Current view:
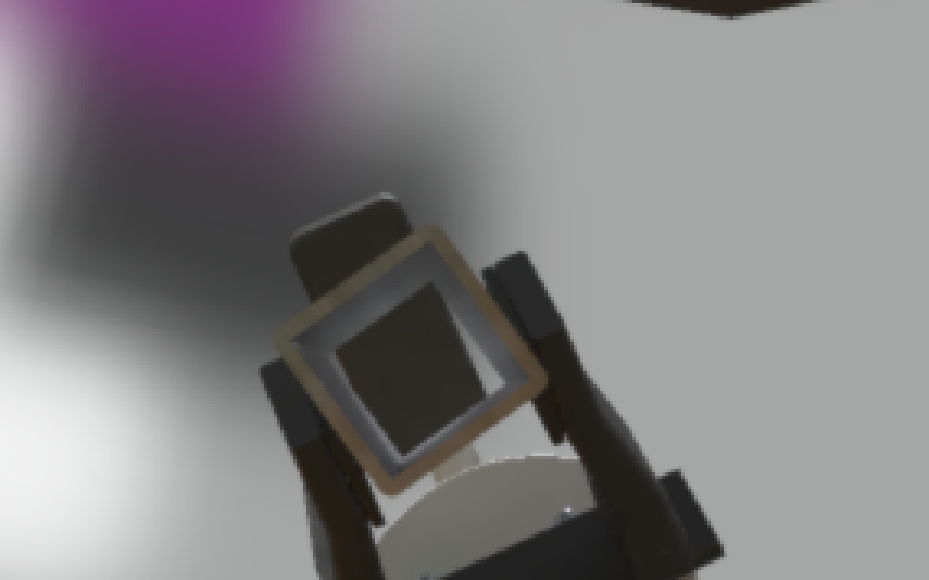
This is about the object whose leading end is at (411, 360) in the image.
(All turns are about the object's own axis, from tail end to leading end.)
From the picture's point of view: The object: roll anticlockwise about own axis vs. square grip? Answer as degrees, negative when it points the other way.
11.5

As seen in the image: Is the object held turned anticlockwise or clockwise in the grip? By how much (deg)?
11.5° anticlockwise
